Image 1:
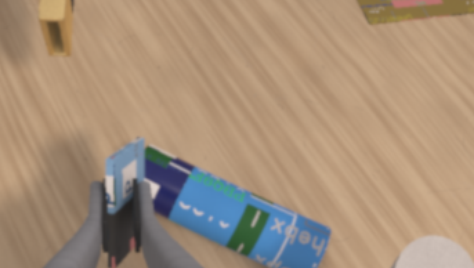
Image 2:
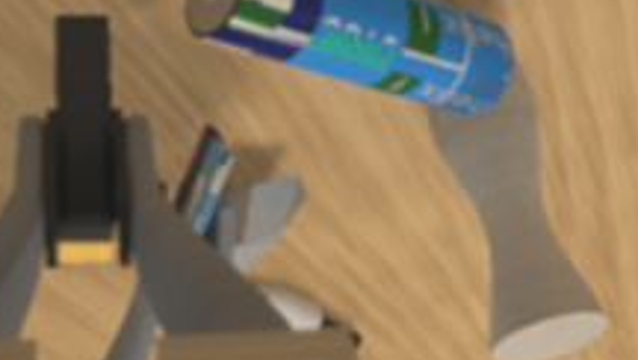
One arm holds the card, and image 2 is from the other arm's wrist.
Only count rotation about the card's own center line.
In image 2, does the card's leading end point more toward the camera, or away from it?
toward

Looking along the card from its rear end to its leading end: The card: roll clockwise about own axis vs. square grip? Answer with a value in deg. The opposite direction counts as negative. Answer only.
-22
